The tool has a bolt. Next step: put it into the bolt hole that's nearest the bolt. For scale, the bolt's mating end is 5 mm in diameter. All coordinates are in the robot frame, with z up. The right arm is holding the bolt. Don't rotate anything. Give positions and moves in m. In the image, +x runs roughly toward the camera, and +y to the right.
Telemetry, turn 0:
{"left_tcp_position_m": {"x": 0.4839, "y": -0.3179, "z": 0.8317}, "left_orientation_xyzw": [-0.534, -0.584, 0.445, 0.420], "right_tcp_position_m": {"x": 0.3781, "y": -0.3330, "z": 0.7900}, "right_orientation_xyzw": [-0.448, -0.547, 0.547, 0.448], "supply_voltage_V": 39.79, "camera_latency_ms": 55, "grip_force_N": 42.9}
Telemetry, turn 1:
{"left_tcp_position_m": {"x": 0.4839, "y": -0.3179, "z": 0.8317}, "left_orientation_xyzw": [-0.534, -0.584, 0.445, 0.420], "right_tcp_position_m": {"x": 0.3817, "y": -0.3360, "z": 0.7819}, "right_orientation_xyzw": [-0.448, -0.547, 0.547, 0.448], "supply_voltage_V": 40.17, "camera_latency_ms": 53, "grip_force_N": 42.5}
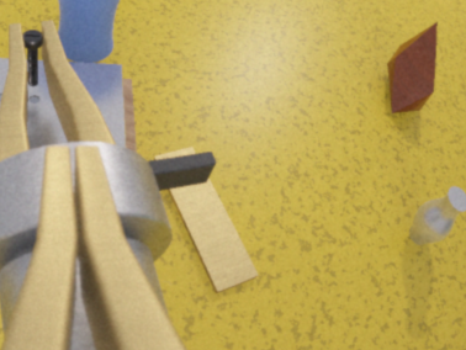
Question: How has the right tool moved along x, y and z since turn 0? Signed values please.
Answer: {"x": 0.0036, "y": -0.0030, "z": -0.0081}
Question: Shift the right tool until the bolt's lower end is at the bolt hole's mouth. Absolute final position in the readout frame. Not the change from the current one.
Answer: {"x": 0.3826, "y": -0.3355, "z": 0.7713}
